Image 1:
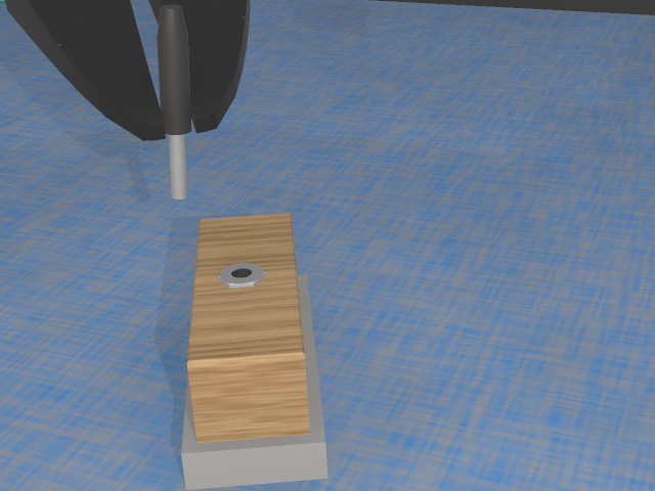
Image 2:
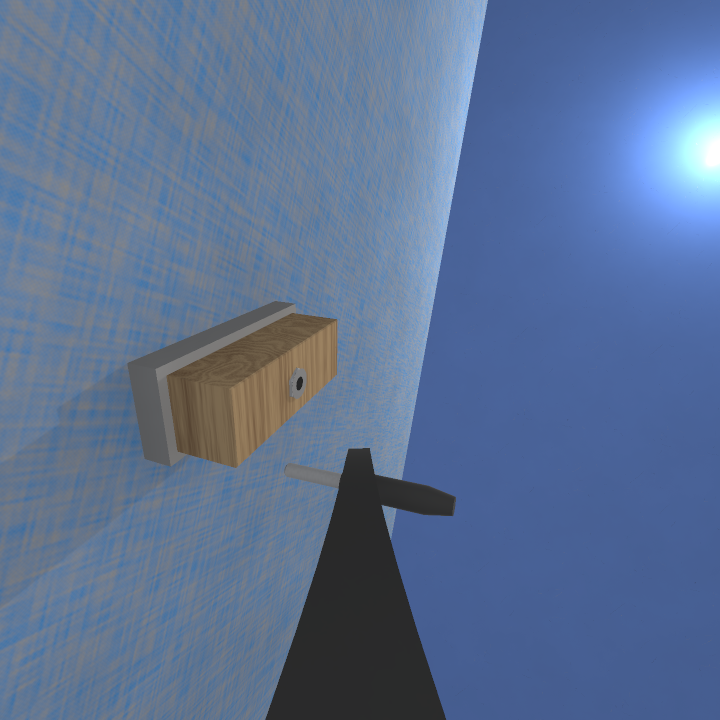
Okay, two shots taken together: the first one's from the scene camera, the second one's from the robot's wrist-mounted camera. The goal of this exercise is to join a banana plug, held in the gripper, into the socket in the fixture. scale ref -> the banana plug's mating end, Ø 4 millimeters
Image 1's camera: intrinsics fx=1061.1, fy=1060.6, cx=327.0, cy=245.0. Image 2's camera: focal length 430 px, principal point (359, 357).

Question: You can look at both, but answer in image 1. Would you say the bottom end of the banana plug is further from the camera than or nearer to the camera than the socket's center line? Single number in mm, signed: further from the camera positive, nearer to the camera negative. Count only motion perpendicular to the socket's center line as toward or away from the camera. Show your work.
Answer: Image 1: tip at (179, 198), socket at (241, 273)
Image 2: tip at (286, 469), socket at (299, 383)
Let g be the gap along the axis, d the offset away from image 1's camera, and s the offset to the right in image 1
s ≈ -12.8 mm
In image 1 it looks 20.0 mm out along the axis: 0.88 g + 0.47 d + 0.01 s = 20.0
In image 2 it looks 1.5 mm out along the axis: 0.9 g - 0.37 d - 0.23 s = 1.5
Solving: g = 9.0 mm, d = 25.9 mm
So: 25.9
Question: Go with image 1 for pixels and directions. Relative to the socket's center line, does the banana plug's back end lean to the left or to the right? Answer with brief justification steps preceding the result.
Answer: Tip at (179, 198)
30 mm back along its center line: (174, 82)
If it were straight, that would be at (165, 83)
The difference has a component of 8.7 px to the right
At about 4.26 px/mm, that's 8.7 / 4.26 = 2.0 mm
Its back end leans asin(2.0 / 30) = 4° that way, so its tip points to the left
So: right
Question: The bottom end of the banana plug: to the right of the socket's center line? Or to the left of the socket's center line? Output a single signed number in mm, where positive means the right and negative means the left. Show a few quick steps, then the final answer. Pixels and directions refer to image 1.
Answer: Tip at (179, 198), socket at (241, 273)
Gap along the axis ≈ 9.0 mm
Pushed straight in, it lands at (183, 231)
Its miss has a component of 53.2 px to the left
Scale that way ≈ 4.14 px/mm
Offset = 53.2 / 4.14 = 12.9 mm
So: -12.9
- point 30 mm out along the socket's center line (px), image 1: (230, 153)
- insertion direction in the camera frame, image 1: [0.05, 0.89, 0.45]
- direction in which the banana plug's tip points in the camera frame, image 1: [-0.02, 0.90, 0.43]
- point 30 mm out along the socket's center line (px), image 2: (385, 400)
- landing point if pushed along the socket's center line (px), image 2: (260, 462)
